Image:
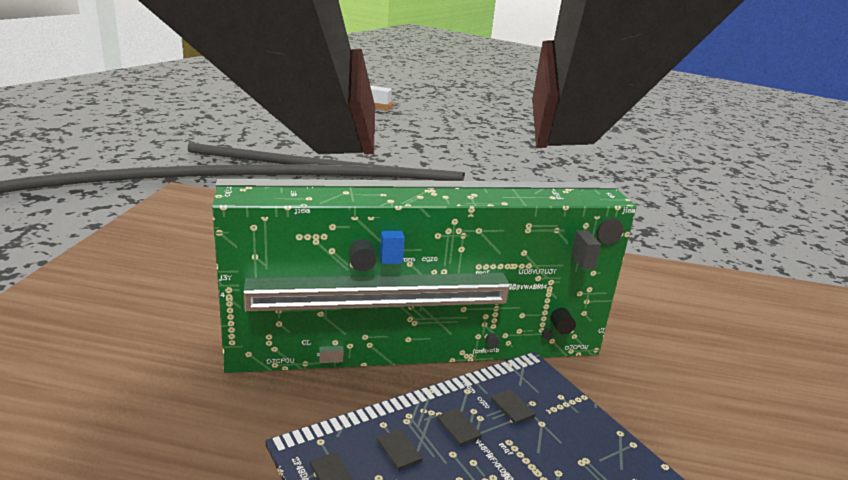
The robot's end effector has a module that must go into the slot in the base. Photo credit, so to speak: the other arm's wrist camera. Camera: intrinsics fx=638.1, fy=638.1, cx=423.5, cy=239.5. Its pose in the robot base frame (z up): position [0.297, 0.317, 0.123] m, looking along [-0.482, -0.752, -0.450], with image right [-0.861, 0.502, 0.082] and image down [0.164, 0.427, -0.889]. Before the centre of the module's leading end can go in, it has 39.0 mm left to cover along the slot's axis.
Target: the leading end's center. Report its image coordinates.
(415, 392)
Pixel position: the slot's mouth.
(381, 298)
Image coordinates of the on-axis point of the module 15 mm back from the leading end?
(451, 436)
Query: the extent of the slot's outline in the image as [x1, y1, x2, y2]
[255, 292, 498, 305]
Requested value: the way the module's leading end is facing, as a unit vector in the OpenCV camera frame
[-0.51, -0.41, 0.75]
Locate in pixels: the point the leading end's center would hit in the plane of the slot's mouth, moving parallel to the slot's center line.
(391, 298)
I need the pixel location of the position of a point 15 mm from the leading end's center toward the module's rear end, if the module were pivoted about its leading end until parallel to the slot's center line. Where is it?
(427, 442)
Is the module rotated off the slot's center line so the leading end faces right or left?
left
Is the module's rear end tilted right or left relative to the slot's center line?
right
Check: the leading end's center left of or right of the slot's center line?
right
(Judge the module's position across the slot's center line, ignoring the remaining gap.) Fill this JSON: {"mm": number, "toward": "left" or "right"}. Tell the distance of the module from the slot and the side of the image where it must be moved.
{"mm": 2.5, "toward": "left"}
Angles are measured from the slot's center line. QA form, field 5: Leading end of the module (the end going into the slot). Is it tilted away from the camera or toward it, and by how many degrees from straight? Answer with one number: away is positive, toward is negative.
-5°
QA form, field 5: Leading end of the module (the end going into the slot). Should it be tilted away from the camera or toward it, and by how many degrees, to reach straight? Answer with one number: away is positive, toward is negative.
5°
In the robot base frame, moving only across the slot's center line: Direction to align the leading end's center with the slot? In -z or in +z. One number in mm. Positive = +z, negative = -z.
+0.1
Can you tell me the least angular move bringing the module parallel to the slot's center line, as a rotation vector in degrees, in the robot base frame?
[-1, 0, -20]
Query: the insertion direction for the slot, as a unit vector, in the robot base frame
[-0.34, -0.94, 0.00]
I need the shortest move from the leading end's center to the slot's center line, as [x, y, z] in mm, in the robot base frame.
[2.5, -0.9, 0.1]
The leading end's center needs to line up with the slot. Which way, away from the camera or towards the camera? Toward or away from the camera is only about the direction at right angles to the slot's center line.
towards
